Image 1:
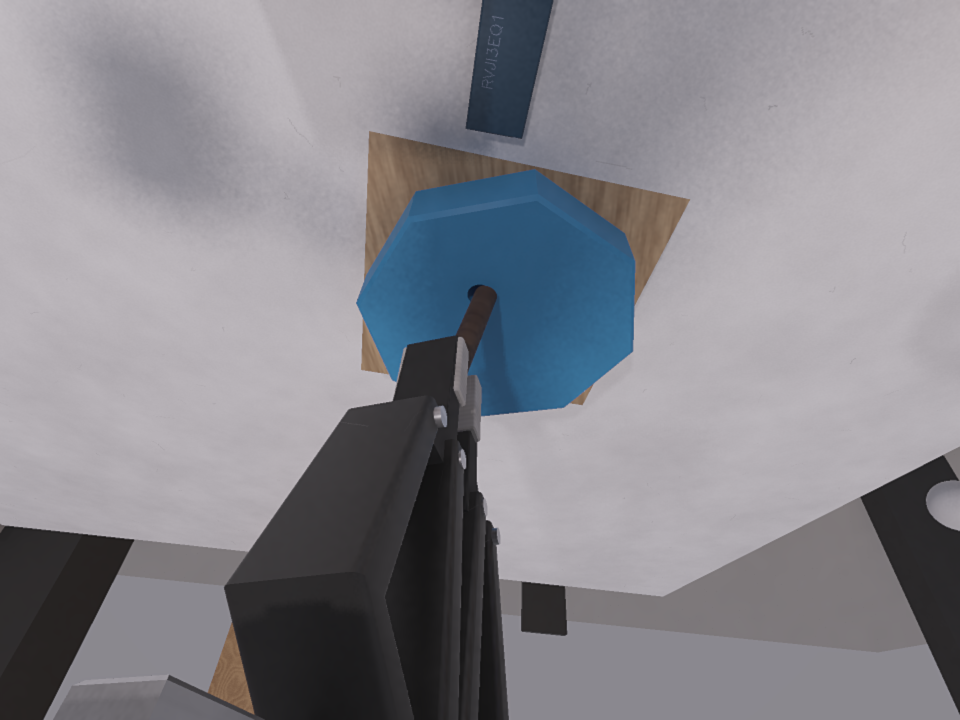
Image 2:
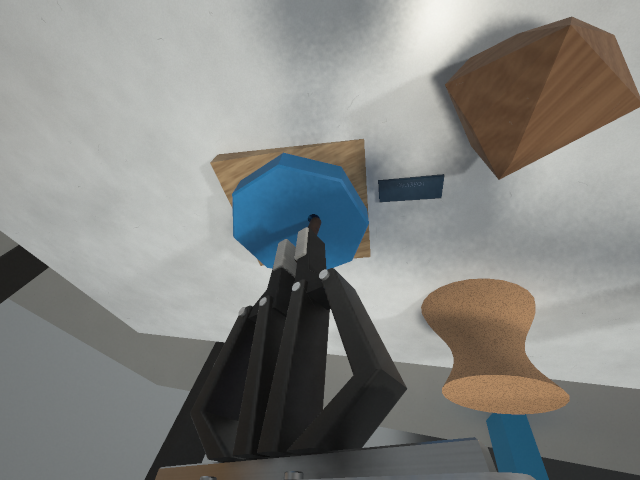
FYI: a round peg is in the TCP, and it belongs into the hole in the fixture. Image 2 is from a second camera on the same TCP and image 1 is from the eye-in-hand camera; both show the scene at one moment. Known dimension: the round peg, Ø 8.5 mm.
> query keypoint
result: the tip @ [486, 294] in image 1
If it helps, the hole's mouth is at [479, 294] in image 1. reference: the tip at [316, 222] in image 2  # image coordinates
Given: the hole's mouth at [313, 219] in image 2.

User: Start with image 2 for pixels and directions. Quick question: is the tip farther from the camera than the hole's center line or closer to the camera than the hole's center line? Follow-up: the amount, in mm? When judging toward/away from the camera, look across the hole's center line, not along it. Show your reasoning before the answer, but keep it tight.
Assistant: Image 2: tip at [316, 222], hole at [313, 219]
Image 1: tip at [486, 294], hole at [479, 294]
Let g be the gap along the axis, d the offset away from image 2's camera, and s the offset to the right in image 2
s ≈ 2.0 mm
In image 2 it looks 2.0 mm out along the axis: 0.6 g + 0.8 d - 0.01 s = 2.0
In image 1 it looks 2.4 mm across the axis (right is positive): 0.91 d + 0.42 s = 2.4
Solving: g = 1.1 mm, d = 1.7 mm
Final answer: 1.7 mm farther
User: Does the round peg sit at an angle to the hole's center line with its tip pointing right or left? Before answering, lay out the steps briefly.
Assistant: Tip at [316, 222]
10 mm back along its center line: [313, 227]
If it were straight, that would be at [315, 230]
The difference has a component of 1.6 px left
At about 1.35 px/mm, that's 1.6 / 1.35 = 1.2 mm
Its tail end leans asin(1.2 / 10) = 7° that way, so its tip points right
Final answer: Right
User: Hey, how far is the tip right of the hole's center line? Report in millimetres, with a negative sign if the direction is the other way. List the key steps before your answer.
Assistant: Tip at [316, 222], hole at [313, 219]
Gap along the axis ≈ 1.0 mm
Pushed straight in, it lands at [316, 221]
Its miss has a component of 2.6 px right
Scale that way ≈ 1.29 px/mm
Offset = 2.6 / 1.29 = 2.0 mm
Final answer: 2.0
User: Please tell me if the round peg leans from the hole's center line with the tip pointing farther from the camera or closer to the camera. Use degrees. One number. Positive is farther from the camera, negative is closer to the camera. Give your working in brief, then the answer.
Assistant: If it were straight, the round peg would be seen about 37° from end-on
It's seen about 27° from end-on
Its tail end leans 37 - 27 = 10° closer to the camera, so its tip points farther from the camera
Final answer: 10
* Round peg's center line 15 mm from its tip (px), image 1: [475, 319]
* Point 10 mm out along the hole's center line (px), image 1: [478, 311]
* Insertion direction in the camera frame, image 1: [0.03, -0.69, 0.73]
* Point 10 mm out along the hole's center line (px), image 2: [312, 227]
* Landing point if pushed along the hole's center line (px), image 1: [486, 292]
